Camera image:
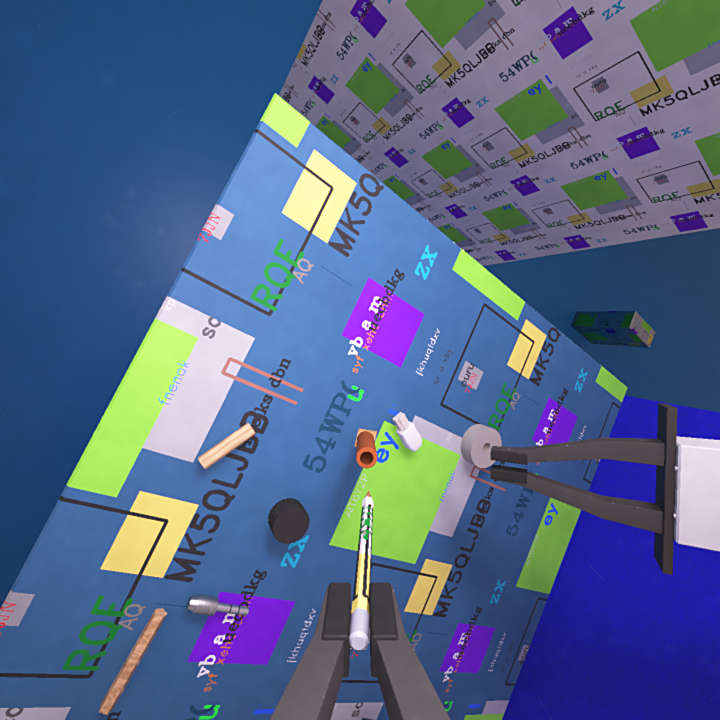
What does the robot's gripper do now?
Tilt the held pencil's back end 3 degrees right and 4 degrees to the near side, pivoting on its leading end. Move the held pencil 13.1 mm to the near side. Then push it straight in.

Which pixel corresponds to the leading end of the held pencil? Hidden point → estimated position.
(368, 491)

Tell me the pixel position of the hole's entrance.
(366, 458)

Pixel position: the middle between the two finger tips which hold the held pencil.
(359, 599)

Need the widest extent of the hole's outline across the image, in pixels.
13 px

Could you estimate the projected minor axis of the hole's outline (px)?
13 px

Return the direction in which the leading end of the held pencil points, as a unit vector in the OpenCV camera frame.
[0.05, -0.07, 1.00]

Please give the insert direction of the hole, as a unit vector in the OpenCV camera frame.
[0.00, 0.00, 1.00]

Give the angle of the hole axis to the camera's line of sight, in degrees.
15 degrees

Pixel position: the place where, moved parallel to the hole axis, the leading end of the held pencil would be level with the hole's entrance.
(367, 474)
